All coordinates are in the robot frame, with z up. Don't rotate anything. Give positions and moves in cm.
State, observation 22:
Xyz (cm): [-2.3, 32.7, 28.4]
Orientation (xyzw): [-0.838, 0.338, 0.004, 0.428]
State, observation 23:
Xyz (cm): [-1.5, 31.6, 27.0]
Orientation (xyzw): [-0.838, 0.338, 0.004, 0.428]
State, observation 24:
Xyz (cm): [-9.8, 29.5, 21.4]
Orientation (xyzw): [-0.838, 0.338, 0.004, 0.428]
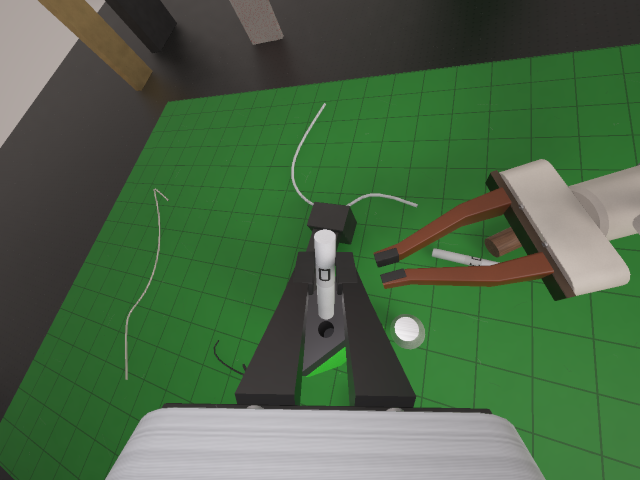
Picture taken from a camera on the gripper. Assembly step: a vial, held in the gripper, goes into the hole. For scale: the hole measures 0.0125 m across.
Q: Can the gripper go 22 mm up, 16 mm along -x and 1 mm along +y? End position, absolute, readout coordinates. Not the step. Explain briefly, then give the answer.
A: Now at [-9.8, 29.5, 21.4]
Move by [-1.6, 0.1, 2.2]
x: -9.8 - 1.6 = -11.4
y: 29.5 + 0.1 = 29.6
z: 21.4 + 2.2 = 23.6
Final answer: [-11.4, 29.6, 23.6]

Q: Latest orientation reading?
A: [-0.838, 0.338, 0.004, 0.428]
